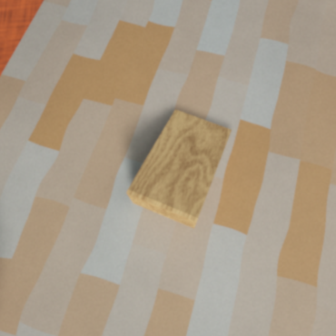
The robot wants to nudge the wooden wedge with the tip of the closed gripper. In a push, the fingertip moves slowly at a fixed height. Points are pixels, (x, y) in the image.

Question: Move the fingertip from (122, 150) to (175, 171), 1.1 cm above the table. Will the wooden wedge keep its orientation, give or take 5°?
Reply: Yes.
